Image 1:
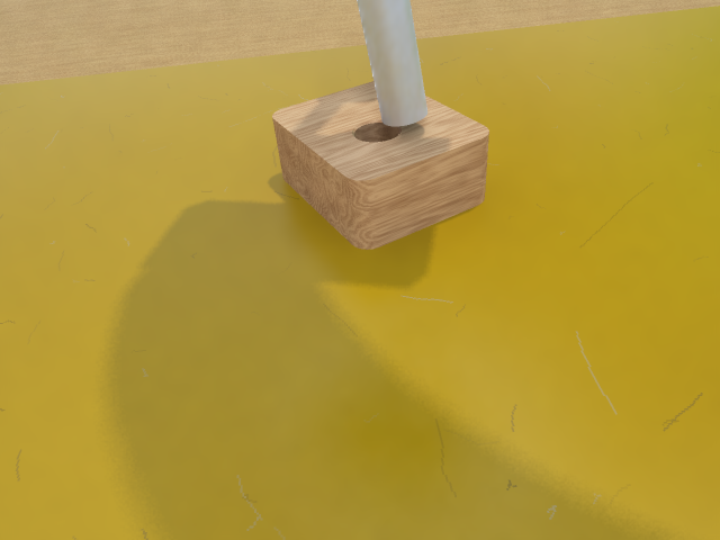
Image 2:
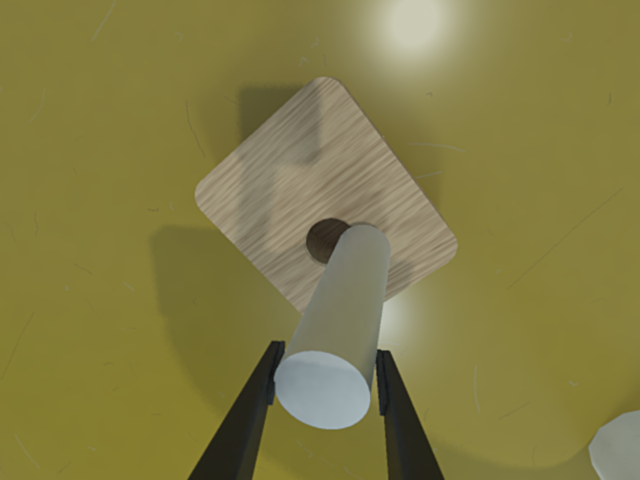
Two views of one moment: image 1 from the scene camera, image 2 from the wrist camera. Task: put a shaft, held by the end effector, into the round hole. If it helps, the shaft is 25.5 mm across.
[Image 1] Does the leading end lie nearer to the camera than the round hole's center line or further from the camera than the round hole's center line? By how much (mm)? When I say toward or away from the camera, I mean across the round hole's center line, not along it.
1.5 mm nearer
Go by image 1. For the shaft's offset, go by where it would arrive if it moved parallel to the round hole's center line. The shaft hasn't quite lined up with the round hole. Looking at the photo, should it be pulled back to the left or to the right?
It should be pulled back to the left.
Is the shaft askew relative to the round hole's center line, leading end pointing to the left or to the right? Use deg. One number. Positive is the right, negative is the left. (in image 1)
8
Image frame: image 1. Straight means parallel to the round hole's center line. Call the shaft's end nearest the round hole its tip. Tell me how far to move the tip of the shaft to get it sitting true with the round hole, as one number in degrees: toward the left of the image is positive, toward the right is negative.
8°
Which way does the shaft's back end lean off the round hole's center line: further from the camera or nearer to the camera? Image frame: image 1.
Further
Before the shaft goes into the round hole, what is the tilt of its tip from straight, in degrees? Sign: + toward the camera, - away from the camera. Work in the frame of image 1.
+2°
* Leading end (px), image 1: [404, 116]
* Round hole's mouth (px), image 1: [376, 130]
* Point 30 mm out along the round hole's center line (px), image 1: [373, 78]
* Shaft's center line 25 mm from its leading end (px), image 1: [396, 71]
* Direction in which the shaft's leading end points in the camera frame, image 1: [0.22, 0.79, 0.58]
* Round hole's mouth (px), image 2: [331, 243]
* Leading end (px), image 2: [363, 249]
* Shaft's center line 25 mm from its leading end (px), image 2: [356, 273]
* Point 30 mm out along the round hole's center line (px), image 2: [327, 271]
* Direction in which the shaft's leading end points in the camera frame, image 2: [0.22, -0.38, 0.90]
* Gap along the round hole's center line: 8.4 mm
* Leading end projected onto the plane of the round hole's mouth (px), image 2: [363, 242]
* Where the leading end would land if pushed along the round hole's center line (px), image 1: [405, 130]
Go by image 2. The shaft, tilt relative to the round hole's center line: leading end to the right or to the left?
Right
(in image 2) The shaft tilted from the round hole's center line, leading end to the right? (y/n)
Yes
